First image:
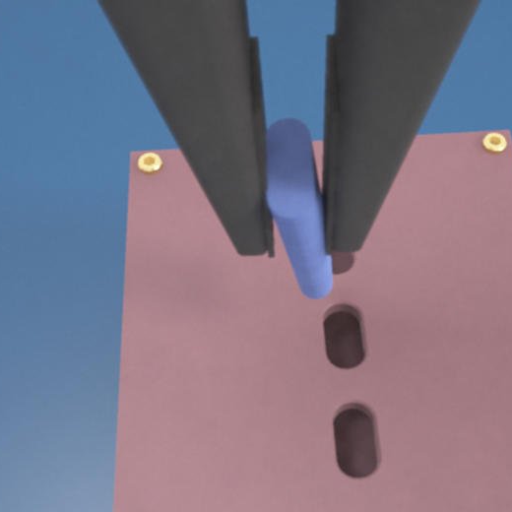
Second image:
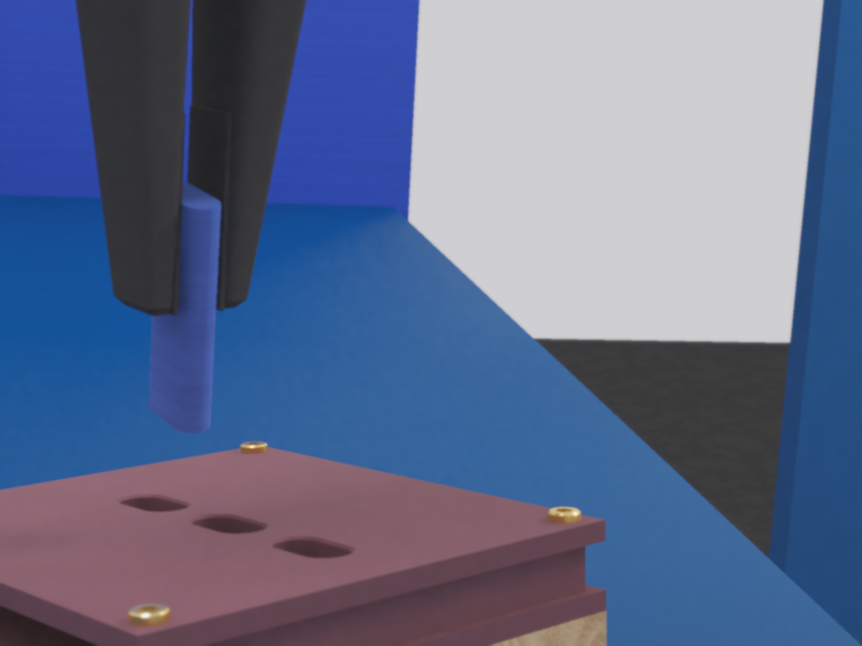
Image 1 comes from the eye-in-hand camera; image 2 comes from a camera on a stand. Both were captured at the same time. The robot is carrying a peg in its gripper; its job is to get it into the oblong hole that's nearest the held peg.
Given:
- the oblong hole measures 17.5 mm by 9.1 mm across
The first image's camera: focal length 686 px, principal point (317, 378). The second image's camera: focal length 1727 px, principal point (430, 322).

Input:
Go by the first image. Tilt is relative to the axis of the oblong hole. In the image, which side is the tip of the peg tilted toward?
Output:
Right
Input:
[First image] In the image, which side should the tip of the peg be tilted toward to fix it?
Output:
Left
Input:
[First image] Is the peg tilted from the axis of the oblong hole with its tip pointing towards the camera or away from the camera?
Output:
Away
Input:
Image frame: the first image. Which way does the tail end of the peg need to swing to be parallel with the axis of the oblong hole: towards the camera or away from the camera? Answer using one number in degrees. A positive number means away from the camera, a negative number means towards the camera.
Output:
17
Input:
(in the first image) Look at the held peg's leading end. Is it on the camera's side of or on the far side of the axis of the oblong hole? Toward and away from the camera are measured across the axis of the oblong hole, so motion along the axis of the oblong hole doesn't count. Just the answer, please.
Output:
Far side
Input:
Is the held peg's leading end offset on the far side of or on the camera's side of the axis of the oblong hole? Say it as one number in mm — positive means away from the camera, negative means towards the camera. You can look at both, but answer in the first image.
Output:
4.7
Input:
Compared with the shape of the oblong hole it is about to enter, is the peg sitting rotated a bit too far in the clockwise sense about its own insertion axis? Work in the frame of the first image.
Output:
Yes
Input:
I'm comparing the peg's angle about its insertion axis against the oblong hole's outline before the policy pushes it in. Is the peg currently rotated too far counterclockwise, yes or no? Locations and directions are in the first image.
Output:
No.
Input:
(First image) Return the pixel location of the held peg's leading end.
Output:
(314, 263)
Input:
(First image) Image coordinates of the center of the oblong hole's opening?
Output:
(343, 334)
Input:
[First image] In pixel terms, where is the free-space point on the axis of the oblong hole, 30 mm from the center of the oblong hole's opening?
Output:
(349, 257)
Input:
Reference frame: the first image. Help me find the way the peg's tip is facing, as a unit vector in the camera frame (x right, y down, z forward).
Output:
[0.08, 0.15, 0.99]
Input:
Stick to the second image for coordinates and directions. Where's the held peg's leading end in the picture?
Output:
(179, 415)
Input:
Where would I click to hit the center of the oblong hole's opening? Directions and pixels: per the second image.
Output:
(227, 523)
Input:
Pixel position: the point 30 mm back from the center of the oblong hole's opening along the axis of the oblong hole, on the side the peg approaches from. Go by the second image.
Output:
(222, 367)
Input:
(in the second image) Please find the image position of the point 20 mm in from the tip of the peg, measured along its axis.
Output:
(183, 319)
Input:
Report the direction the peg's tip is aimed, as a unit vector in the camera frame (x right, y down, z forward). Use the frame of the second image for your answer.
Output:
[-0.09, 0.91, 0.40]
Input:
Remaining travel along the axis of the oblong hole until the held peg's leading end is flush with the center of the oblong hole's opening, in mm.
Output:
21.0 mm
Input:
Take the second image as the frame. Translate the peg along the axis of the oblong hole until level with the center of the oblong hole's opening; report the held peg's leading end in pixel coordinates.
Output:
(183, 524)
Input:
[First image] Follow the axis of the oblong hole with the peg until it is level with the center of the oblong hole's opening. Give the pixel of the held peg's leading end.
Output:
(314, 315)
